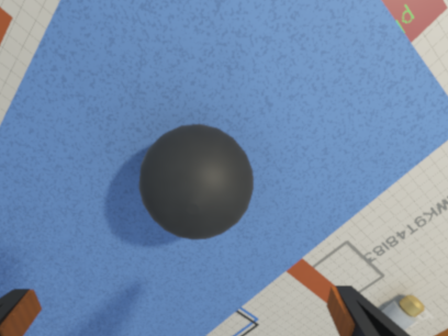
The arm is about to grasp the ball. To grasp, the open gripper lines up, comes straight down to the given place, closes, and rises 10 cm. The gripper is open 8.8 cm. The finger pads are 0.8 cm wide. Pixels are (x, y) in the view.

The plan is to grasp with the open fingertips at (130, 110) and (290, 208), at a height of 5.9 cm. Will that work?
No.
